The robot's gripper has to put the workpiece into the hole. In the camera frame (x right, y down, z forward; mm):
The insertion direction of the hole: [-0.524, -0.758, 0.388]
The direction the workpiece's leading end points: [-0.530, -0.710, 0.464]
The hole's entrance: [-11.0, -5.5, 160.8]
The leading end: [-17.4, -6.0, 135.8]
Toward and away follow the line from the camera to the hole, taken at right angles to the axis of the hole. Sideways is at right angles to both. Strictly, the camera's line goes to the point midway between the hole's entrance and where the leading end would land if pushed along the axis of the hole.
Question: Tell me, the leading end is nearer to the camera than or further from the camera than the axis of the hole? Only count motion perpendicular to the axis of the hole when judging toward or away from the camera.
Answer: Nearer
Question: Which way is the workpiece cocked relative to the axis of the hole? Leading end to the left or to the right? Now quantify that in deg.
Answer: 2° left
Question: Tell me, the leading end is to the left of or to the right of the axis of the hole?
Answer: Left
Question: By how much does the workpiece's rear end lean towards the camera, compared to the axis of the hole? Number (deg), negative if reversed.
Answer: 5
